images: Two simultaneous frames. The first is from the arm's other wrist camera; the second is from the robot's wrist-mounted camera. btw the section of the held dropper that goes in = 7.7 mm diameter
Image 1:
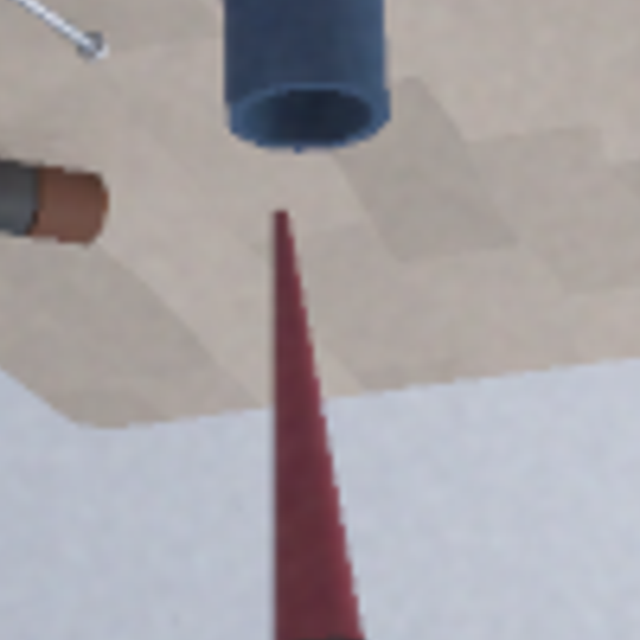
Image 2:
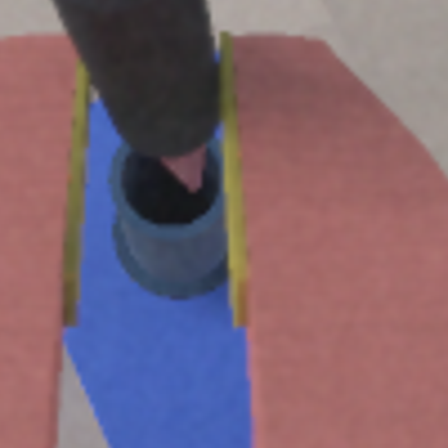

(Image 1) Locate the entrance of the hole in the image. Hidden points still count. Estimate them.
(308, 117)

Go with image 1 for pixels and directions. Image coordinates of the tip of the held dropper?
(279, 212)

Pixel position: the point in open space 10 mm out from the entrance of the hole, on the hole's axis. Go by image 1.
(312, 219)

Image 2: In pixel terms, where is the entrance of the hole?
(170, 178)

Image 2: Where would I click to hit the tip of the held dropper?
(193, 183)

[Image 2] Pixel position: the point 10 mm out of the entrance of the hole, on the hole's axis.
(168, 162)

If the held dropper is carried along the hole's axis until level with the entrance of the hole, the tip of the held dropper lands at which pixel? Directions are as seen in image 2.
(195, 199)

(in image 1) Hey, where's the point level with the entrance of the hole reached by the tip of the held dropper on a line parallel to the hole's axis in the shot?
(275, 107)

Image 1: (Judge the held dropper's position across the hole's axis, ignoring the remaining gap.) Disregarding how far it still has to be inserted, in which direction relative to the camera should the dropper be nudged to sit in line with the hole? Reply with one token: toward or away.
away

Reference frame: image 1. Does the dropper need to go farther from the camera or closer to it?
Farther from the camera, by 2.5 mm.

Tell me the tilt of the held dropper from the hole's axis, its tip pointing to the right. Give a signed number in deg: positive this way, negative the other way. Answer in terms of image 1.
-3

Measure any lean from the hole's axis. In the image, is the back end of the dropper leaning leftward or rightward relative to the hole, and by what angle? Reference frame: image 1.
Rightward, 3°

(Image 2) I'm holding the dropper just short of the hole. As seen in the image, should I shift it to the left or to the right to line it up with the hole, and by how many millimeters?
To the left, 2.8 mm

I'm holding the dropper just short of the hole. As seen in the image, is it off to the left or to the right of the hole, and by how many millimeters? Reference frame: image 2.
To the right, 2.8 mm
